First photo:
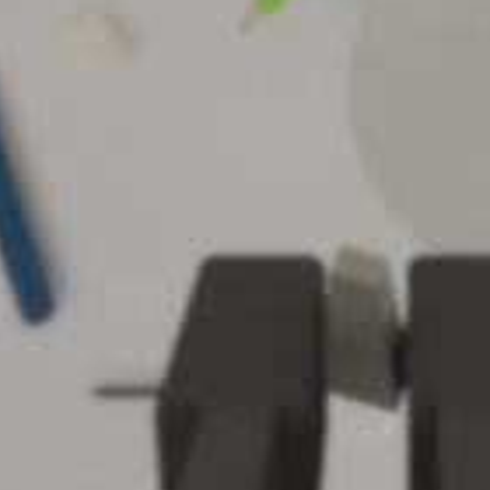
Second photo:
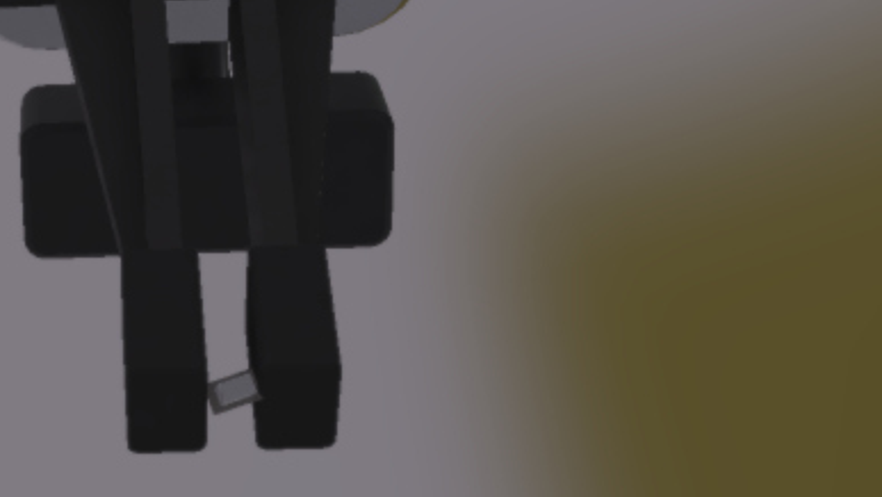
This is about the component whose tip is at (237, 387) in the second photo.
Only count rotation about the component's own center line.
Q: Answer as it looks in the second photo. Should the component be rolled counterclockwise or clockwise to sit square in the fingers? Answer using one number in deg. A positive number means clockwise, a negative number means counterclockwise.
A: 18
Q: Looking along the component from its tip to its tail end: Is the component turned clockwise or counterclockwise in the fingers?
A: Counterclockwise
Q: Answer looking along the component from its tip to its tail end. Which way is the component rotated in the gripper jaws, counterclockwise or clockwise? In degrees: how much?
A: 18° counterclockwise
